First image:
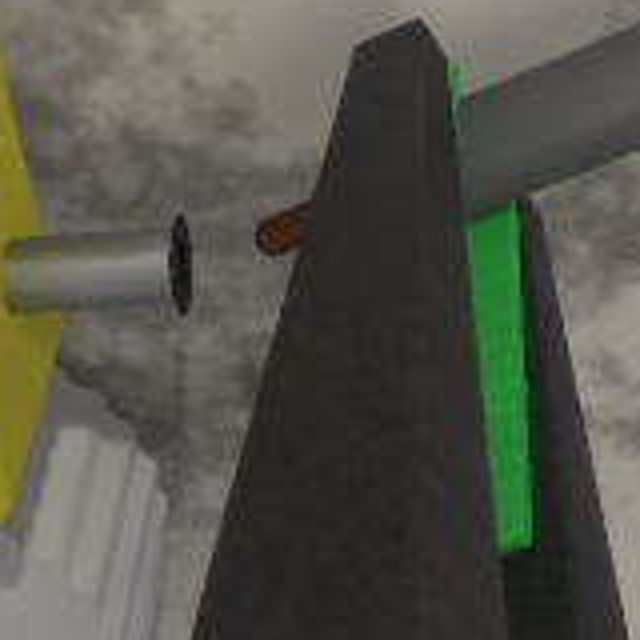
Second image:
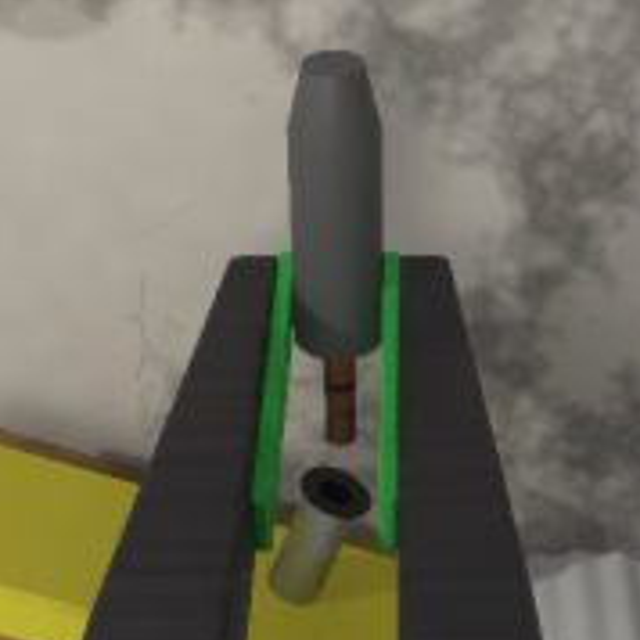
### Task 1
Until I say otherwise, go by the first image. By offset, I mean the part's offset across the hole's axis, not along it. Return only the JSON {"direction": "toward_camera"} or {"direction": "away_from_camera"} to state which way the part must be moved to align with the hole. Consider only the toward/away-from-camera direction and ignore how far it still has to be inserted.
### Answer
{"direction": "away_from_camera"}

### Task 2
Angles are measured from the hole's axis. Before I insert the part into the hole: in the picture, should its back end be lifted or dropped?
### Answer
Dropped

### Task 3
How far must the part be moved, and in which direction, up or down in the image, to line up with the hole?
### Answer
1 mm down

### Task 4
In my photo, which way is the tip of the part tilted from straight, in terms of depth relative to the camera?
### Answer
Away from the camera
